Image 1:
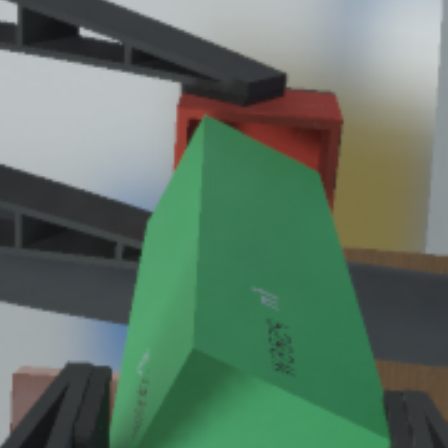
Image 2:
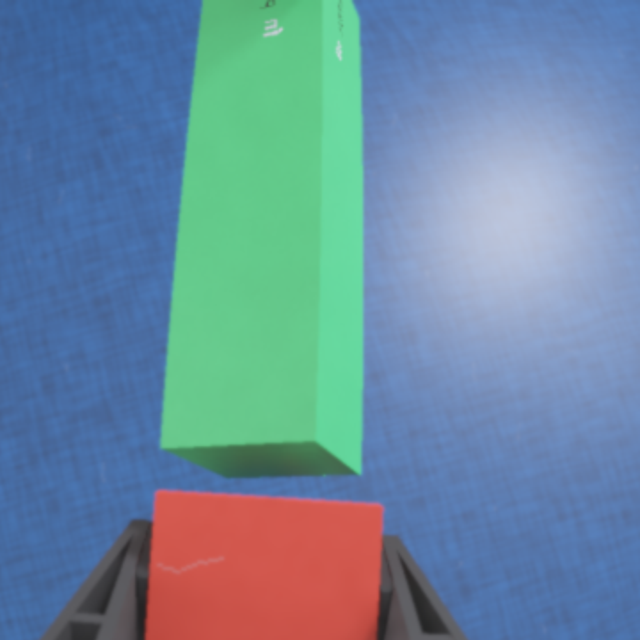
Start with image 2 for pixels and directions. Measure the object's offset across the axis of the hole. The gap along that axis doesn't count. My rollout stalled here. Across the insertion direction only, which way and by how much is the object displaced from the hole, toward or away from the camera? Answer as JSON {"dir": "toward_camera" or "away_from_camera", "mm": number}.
{"dir": "toward_camera", "mm": 4}
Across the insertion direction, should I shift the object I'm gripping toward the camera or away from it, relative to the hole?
I should shift it away from the camera.
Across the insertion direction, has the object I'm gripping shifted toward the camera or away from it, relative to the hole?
It has shifted toward the camera.
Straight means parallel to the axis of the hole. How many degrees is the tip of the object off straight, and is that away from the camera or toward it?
2°, toward the camera
